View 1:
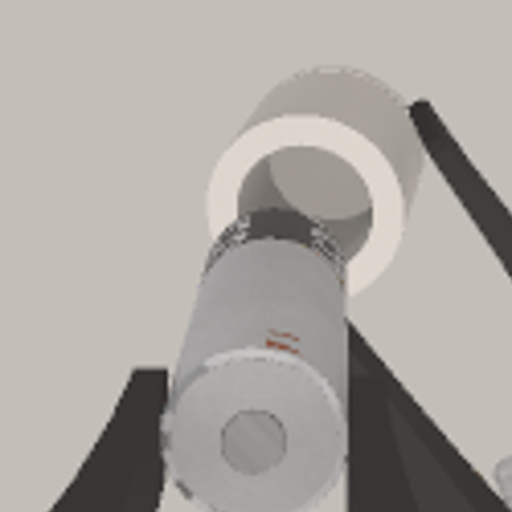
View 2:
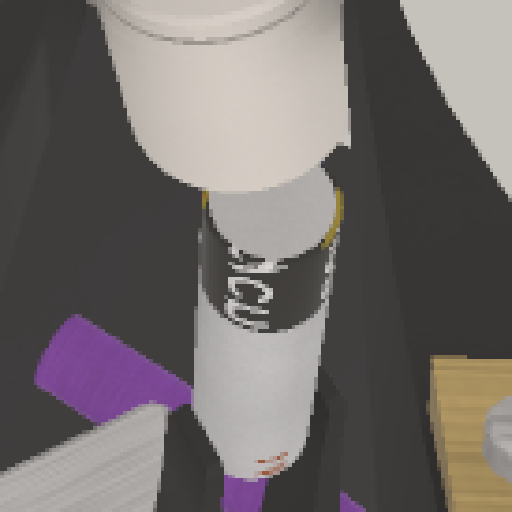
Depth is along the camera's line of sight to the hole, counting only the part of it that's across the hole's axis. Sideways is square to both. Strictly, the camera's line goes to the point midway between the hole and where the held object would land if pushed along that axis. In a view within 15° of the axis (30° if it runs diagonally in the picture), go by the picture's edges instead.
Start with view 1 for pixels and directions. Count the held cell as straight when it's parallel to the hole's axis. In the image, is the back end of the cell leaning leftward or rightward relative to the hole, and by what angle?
Rightward, 5°
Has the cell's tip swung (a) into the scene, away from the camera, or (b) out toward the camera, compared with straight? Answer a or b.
a
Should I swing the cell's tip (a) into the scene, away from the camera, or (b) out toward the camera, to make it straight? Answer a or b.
b
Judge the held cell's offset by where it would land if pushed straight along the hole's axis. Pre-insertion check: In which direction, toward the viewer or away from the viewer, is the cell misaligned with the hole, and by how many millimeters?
Away from the viewer, 1.8 mm
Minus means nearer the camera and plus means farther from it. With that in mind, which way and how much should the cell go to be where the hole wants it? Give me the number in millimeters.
-1.8 mm
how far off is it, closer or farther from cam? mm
farther, 1.8 mm
